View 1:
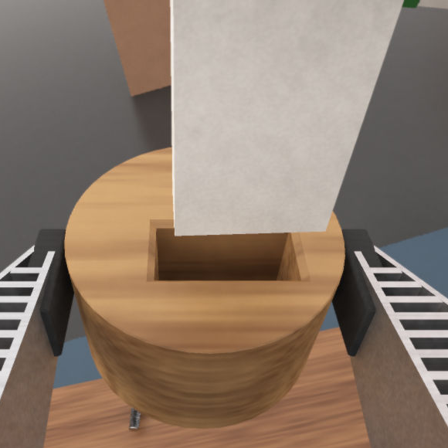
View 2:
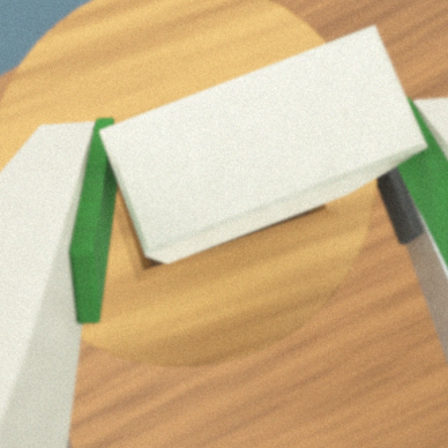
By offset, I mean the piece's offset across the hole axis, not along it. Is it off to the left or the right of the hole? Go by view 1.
right

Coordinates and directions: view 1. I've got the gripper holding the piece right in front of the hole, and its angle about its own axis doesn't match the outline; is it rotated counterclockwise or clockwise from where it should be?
It's rotated 2.3° counterclockwise from where it should be.

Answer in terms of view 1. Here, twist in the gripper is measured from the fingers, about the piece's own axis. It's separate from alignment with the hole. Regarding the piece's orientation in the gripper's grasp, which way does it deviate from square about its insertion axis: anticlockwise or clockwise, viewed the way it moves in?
Anticlockwise

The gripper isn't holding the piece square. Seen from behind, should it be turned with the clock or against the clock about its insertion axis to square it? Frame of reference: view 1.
It should be turned with the clock.

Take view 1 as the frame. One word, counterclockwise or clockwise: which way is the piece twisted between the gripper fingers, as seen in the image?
counterclockwise

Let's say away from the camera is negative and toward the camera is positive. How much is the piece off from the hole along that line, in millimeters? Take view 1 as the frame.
+0.8 mm

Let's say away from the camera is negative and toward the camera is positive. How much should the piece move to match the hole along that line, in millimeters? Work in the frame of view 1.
-0.8 mm

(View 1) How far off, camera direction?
0.8 mm too close to the camera.
